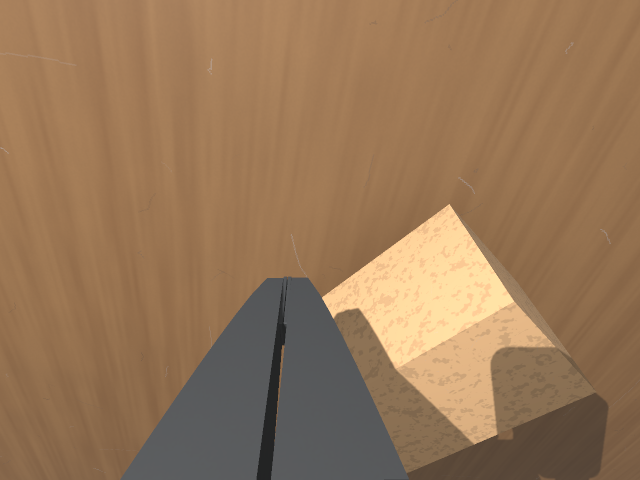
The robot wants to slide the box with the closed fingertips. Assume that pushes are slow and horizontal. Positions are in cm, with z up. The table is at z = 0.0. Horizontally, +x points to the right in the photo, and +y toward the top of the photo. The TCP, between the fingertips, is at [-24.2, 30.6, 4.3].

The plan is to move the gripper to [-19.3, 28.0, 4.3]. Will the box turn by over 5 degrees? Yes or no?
Yes

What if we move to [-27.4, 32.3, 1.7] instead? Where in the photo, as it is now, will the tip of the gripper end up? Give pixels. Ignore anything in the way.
[200, 200]

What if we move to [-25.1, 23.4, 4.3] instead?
[275, 419]
